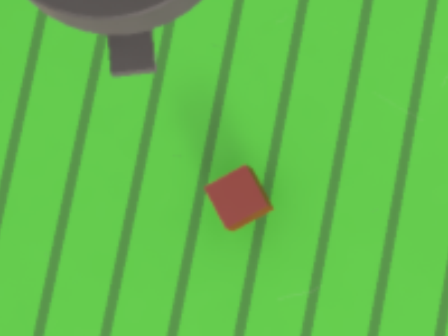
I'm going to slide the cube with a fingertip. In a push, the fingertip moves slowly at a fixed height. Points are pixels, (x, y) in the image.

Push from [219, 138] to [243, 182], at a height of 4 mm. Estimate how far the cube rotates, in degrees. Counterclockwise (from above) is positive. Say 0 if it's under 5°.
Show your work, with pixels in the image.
In the image, it goes mostly down.
The center of mass is at [239, 198].
The push's line passes right of the center of mass.
Pushing down, right of the center of mass, turns it clockwise.
Answer: -27
